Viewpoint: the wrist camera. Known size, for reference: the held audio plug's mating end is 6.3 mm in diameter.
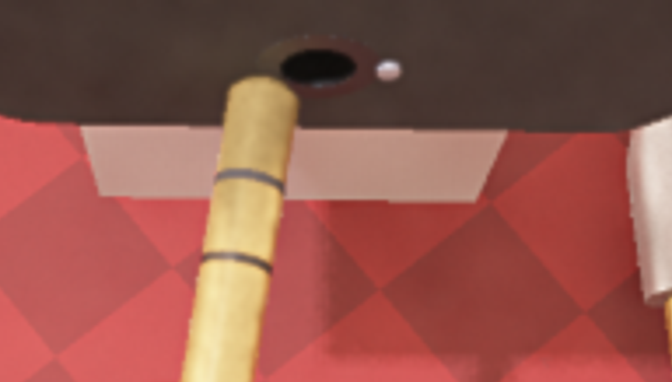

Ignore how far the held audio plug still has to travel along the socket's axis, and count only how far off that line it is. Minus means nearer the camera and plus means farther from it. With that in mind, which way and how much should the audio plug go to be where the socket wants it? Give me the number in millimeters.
-3 mm
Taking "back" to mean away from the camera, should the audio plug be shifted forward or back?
forward
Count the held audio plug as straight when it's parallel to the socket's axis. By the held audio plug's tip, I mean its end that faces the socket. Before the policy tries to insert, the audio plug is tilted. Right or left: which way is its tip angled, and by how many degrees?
Right, 9 degrees
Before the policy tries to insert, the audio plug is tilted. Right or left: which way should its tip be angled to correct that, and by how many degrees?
Left, 9 degrees
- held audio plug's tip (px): [266, 88]
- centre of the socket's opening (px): [318, 67]
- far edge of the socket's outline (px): [317, 86]
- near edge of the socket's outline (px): [319, 48]
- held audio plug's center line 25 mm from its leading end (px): [222, 355]
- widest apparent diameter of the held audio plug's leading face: 49 px
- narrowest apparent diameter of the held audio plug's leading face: 22 px
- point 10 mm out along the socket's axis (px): [318, 175]
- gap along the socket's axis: 0 mm
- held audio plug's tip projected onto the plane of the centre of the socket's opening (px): [266, 83]
